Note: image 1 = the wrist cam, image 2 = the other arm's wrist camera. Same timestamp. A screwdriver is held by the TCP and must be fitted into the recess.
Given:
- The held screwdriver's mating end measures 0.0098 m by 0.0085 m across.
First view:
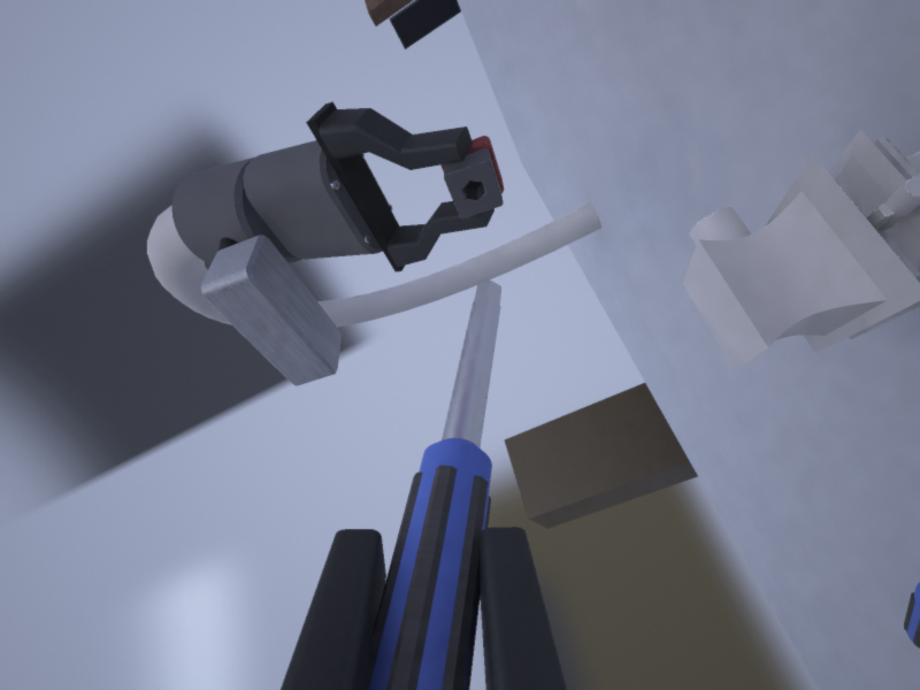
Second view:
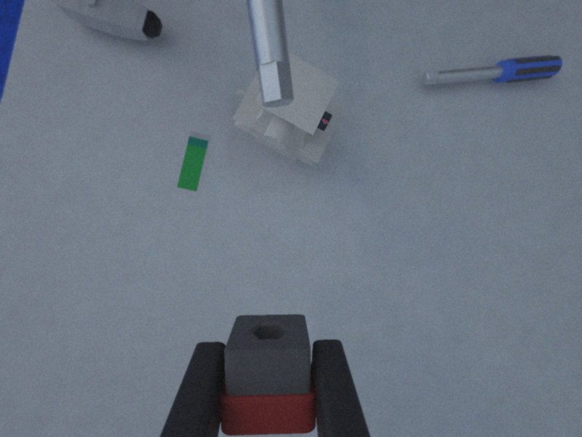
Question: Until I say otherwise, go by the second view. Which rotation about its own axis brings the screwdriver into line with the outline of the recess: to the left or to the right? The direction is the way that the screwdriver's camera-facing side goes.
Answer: right

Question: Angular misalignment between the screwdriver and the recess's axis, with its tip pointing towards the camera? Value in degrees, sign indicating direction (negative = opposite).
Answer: -7.7

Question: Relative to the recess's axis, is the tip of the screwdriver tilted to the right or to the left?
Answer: right

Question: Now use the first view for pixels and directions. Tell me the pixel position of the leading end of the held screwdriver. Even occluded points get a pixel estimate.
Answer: [489, 290]

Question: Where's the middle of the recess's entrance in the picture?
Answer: [474, 191]

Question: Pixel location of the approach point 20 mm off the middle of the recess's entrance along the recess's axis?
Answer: [476, 214]

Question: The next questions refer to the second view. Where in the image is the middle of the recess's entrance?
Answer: [269, 329]

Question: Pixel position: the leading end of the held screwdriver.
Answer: [278, 104]

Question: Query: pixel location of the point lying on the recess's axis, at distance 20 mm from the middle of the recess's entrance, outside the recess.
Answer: [268, 266]

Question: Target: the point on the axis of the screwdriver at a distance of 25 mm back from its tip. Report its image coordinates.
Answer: [265, 6]

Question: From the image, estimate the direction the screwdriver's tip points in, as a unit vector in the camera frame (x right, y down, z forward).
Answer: [0.13, 0.96, 0.23]

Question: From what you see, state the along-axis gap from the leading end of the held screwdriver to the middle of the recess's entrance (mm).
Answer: 67.5 mm

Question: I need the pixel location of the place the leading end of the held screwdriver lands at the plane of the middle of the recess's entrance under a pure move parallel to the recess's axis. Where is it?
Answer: [279, 326]

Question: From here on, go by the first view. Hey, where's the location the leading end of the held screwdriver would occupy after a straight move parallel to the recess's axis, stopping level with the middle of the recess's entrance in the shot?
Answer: [480, 196]

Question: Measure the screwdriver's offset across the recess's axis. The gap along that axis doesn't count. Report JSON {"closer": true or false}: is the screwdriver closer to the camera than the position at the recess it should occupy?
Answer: {"closer": false}

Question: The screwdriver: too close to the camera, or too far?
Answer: Too far

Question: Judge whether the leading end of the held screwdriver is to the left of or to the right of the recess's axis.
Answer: right

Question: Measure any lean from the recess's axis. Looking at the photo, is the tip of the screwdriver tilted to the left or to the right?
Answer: To the right.

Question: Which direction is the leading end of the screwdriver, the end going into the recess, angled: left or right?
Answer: right
